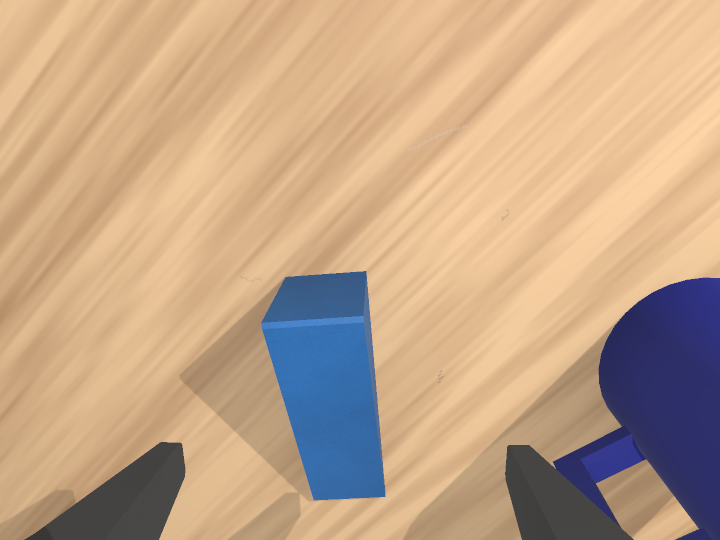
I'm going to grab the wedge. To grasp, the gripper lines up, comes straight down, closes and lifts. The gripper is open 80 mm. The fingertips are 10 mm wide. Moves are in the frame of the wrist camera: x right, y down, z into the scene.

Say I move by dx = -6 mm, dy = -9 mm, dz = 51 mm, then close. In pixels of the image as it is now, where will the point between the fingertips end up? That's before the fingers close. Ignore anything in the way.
(329, 379)

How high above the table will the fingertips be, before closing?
21 mm

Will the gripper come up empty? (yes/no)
no

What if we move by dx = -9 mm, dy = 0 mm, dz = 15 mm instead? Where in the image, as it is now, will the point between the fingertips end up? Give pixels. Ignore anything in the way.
(311, 439)

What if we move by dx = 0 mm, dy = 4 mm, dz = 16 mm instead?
(345, 452)
